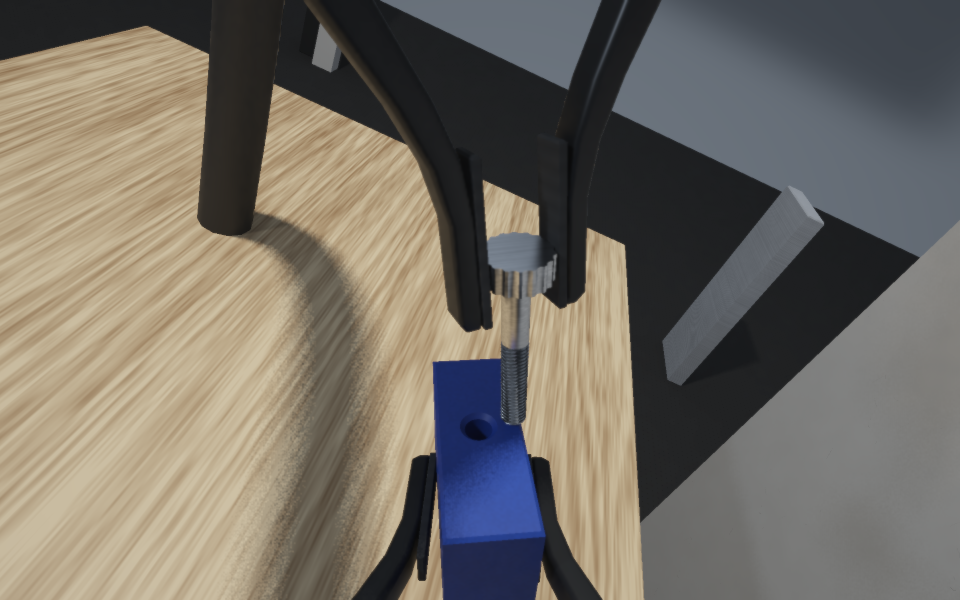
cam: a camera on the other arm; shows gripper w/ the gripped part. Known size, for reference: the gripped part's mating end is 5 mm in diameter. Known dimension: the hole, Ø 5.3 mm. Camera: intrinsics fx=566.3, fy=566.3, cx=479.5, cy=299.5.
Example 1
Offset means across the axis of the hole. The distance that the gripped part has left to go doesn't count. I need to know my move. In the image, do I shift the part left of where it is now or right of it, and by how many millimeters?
Left of it, 6 mm

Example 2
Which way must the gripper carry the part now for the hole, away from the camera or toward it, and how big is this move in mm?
Toward the camera, 3 mm.

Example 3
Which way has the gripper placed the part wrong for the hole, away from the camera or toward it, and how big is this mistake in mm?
Away from the camera, 3 mm.

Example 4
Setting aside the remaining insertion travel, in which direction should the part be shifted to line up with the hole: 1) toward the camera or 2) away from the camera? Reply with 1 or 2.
1

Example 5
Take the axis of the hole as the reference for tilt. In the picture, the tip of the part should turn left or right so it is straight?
left

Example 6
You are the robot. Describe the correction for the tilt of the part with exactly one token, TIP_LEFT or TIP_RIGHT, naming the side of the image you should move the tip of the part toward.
TIP_LEFT

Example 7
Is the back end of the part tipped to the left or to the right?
left
